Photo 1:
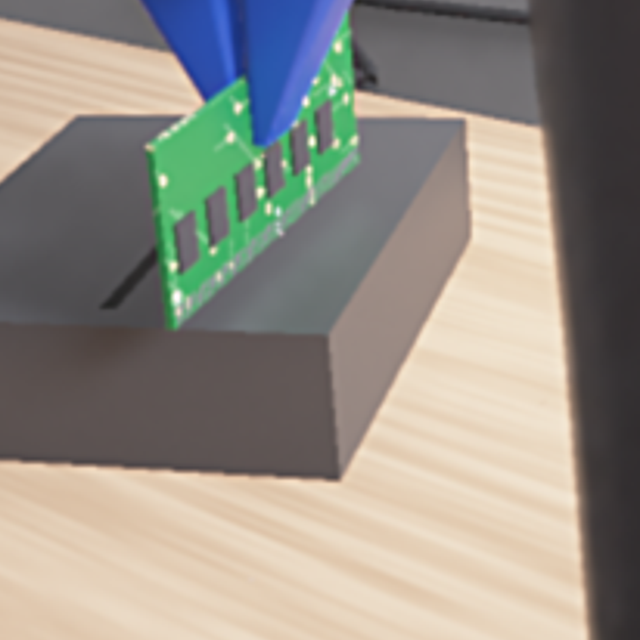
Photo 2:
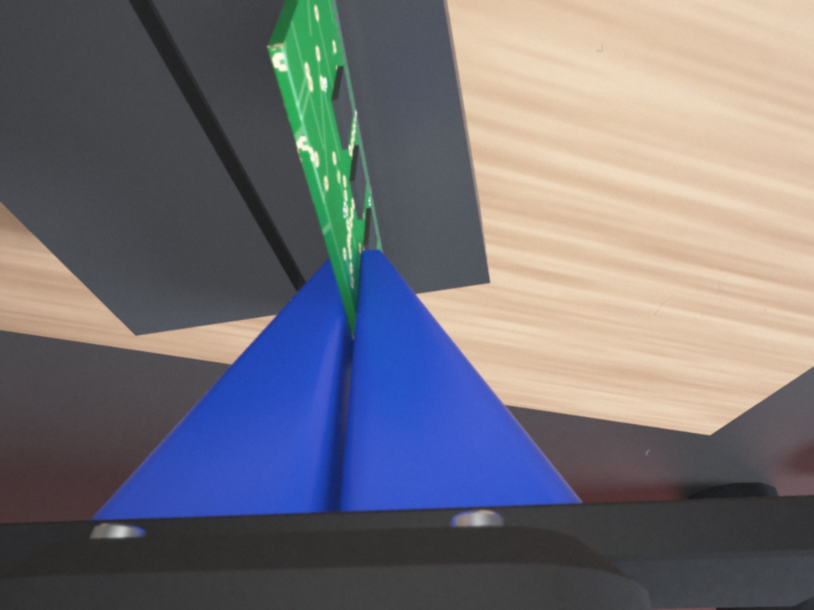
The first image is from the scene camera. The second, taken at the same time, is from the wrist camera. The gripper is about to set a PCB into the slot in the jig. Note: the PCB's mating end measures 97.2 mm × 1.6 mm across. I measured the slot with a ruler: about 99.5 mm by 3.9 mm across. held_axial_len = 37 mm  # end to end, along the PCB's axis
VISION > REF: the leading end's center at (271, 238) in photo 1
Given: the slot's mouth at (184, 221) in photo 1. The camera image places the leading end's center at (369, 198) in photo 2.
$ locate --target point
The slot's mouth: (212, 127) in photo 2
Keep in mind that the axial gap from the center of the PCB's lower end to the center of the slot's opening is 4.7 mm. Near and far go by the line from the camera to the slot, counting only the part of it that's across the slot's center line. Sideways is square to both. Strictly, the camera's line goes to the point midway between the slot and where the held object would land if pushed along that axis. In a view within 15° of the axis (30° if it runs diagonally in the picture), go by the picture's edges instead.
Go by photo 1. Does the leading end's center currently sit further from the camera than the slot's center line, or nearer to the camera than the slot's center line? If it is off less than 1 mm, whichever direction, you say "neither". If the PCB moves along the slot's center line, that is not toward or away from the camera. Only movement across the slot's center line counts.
Nearer
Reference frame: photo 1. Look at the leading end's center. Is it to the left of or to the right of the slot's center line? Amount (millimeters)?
Right, 18.5 mm
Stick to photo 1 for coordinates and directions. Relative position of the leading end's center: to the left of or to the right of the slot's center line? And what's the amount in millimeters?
Right, 18.5 mm
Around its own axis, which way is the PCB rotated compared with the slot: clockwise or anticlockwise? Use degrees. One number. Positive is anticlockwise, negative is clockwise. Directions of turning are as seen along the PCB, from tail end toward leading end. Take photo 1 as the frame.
-7.1
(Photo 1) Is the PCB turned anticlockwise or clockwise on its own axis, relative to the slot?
Clockwise
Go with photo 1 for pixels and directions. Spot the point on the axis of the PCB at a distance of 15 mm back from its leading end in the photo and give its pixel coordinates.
(265, 172)
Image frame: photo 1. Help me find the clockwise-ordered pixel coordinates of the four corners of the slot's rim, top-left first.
(241, 149), (256, 149), (116, 309), (98, 308)
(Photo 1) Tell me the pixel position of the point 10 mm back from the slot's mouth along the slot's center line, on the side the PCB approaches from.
(179, 180)
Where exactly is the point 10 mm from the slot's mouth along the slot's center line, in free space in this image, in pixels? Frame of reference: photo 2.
(199, 156)
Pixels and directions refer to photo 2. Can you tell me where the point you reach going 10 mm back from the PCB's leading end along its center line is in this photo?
(366, 229)
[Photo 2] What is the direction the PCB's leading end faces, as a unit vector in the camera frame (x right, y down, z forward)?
[0.00, -0.76, 0.65]
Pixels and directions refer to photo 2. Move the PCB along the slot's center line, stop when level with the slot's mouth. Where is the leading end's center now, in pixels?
(370, 184)
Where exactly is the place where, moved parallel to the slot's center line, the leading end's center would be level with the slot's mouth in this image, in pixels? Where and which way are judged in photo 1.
(273, 259)
